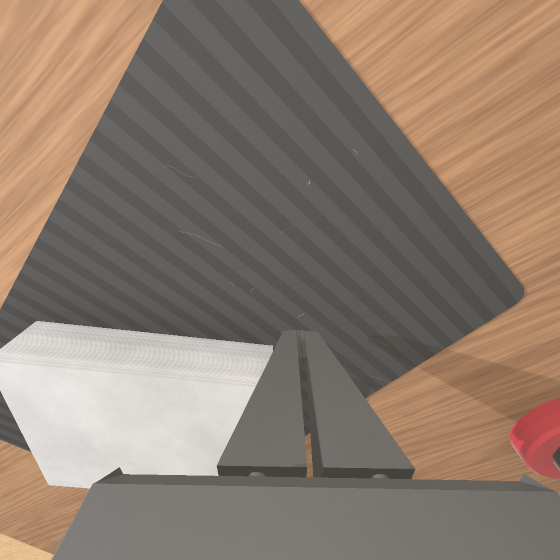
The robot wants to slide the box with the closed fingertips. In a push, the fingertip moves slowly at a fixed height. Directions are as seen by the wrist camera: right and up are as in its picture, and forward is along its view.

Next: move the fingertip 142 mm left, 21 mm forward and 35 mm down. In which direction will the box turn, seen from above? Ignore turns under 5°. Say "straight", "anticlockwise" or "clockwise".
anticlockwise

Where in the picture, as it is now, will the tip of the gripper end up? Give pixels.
(86, 378)

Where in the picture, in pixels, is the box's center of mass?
(154, 419)
